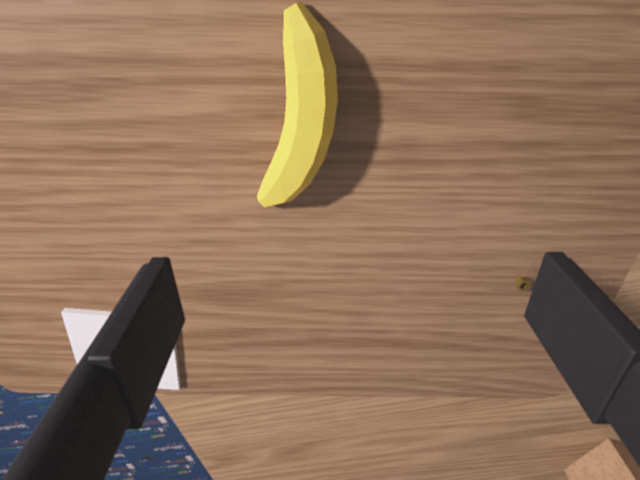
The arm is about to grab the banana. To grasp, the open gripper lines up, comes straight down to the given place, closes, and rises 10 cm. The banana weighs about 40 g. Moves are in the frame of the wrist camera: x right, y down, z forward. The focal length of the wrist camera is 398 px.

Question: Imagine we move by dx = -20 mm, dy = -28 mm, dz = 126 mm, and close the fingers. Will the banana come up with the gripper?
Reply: No

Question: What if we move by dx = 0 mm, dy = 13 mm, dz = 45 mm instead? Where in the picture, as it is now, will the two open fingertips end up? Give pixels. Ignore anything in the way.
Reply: (216, 307) and (475, 304)

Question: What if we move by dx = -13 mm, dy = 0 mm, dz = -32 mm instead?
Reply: (72, 307) and (553, 301)
